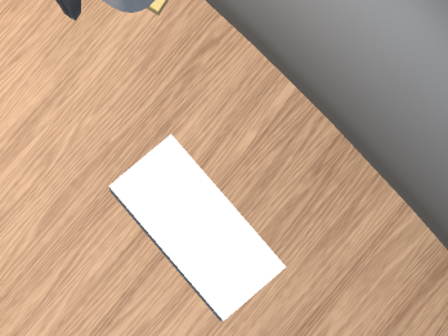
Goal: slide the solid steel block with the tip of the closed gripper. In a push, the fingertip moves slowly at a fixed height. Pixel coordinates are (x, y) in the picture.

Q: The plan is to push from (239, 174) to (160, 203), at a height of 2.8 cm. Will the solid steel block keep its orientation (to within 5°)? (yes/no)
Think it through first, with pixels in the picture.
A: In the picture, it goes mostly left.
The center of mass is at (195, 228).
The push's line passes above the center of mass.
Pushing left, above the center of mass, turns it counterclockwise.
Answer: no
